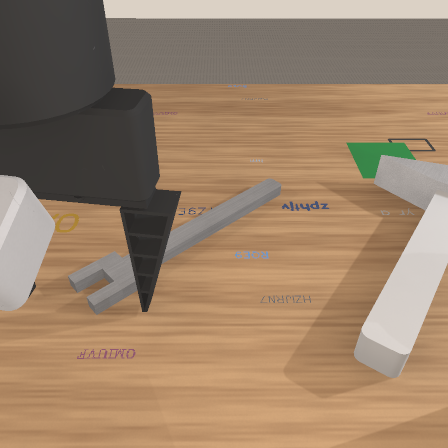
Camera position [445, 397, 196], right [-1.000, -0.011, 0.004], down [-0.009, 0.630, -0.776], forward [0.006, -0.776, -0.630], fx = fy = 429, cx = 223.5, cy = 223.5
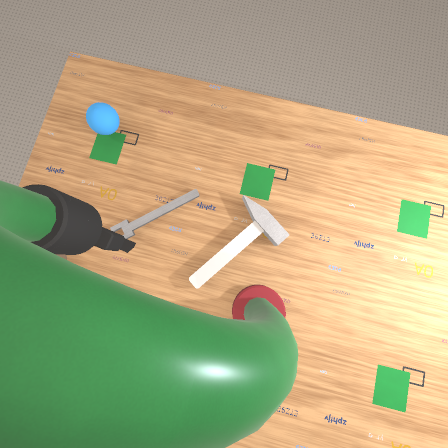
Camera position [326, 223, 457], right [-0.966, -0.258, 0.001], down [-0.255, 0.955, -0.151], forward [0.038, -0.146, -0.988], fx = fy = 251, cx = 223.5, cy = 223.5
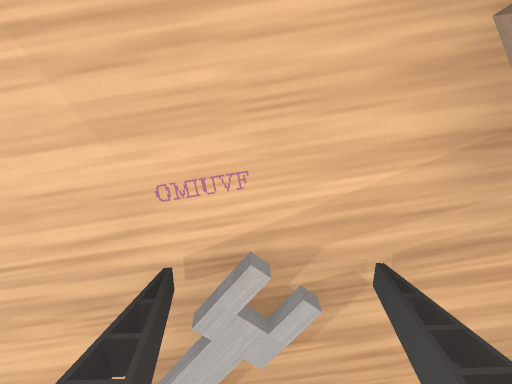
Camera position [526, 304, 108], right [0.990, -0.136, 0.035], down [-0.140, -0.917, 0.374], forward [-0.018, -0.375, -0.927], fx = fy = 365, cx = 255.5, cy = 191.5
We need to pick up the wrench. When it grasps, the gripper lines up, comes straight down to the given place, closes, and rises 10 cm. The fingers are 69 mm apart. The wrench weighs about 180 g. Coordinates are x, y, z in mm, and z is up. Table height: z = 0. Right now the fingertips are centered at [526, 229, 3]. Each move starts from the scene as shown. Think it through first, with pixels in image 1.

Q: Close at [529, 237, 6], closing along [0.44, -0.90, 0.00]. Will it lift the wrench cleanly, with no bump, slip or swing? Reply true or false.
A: Open fingertips: [66, 266] and [90, 352]
Their height above the table: 6 mm
Way in: clear.
The fingers overlap it by 2 mm from their tips.
They only catch its edge, so the first finger pushes it aside.
Answer: false

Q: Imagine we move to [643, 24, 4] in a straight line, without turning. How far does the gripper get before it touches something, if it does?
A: Path of the gripper's tip: [87, 298] to [21, 133]
Height above the table: 3 mm to 4 mm
After 13 mm, a finger hits the wrench at [138, 278].
Answer: About 13 mm

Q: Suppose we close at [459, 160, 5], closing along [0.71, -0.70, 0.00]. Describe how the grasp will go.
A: Open fingertips: [175, 202] and [241, 246]
Their height above the table: 5 mm
Way in: clear.
The fingers overlap it by 4 mm from their tips.
Width at the pads: 13 mm
Once gripped, the pads press on it head-on.
Weight: about 180 g
Center of mass: [184, 237], 20 mm horizontally from the middle of where it's gripped
The pads can hold that.
Answer: It's held firmly, and lifts cleanly.

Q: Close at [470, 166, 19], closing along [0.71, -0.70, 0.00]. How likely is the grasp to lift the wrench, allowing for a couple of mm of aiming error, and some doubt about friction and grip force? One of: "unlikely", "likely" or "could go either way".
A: Open fingertips: [157, 192] and [225, 236]
Their height above the table: 19 mm
Way in: clear.
Between the pads: nothing. They close 10 mm short of it.
Answer: unlikely

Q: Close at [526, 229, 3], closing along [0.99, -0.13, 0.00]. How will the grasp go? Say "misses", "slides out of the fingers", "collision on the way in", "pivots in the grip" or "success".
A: Open fingertips: [32, 292] and [144, 305]
Their height above the table: 3 mm
Way in: clear.
The fingers overlap it by 5 mm from their tips.
Width at the pads: 13 mm
Once gripped, the pads press on it about 20° from head-on.
Weight: about 180 g
Center of mass: [184, 237], 71 mm horizontally from the middle of where it's gripped
That's more twist than the pads can resist.
Answer: pivots in the grip

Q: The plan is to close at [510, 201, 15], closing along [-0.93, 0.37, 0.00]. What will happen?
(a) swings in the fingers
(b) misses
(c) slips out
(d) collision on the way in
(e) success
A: Open fingertips: [74, 237] and [169, 266]
Their height above the table: 15 mm
Way in: clear.
Between the pads: nothing. They close 6 mm short of it.
Answer: b
